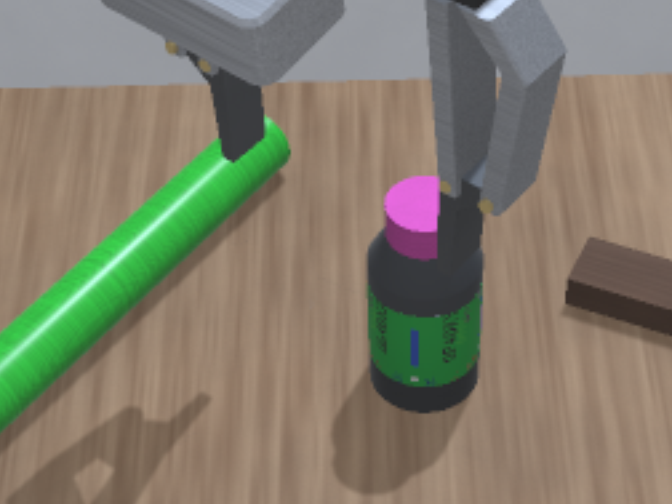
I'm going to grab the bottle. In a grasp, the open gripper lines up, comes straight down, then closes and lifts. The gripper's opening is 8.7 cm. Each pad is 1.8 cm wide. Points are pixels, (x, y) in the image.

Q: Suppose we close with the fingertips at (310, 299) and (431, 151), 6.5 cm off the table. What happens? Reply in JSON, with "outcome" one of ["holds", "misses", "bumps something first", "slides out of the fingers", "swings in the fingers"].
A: {"outcome": "slides out of the fingers"}
